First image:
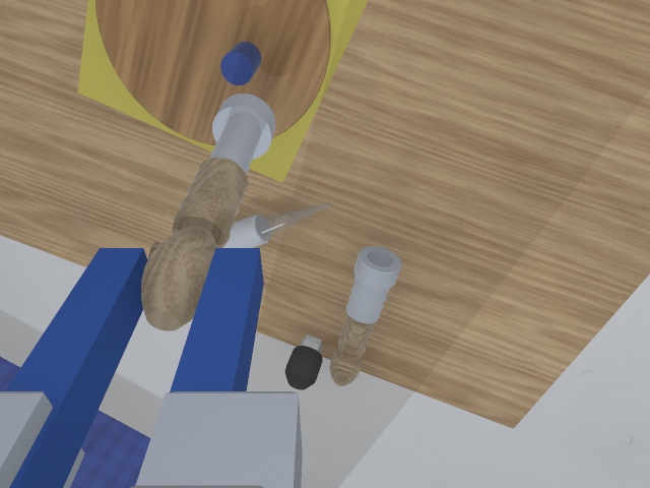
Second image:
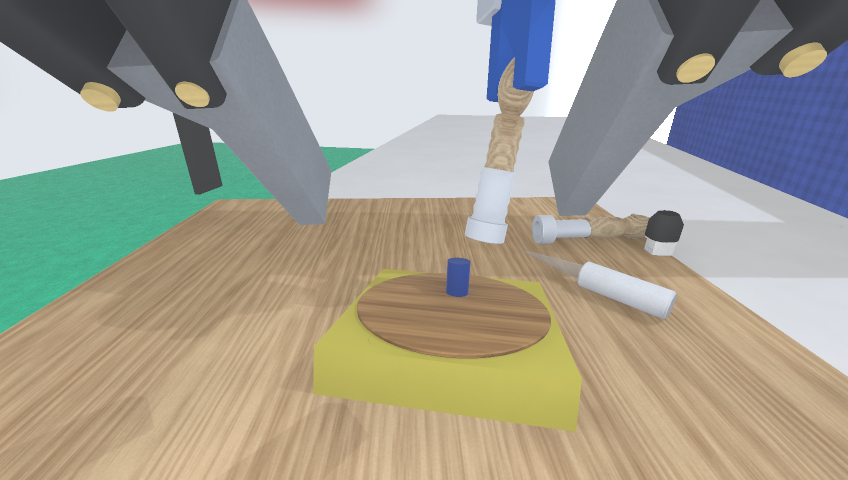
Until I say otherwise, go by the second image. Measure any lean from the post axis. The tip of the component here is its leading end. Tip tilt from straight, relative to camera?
2.6° toward the camera.
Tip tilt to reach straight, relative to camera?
2.6° away from the camera.
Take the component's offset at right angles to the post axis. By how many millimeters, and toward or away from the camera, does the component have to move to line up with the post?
10.2 mm toward the camera.
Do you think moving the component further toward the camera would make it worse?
No
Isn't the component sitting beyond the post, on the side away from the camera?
Yes
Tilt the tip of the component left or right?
Right
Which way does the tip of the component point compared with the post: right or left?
Left
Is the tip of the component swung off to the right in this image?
No.
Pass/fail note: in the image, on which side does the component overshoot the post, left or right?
Right
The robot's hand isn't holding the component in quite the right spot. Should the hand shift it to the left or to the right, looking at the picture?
It should shift it to the left.
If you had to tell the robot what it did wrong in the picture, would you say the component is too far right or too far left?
I'd say it's too far right.
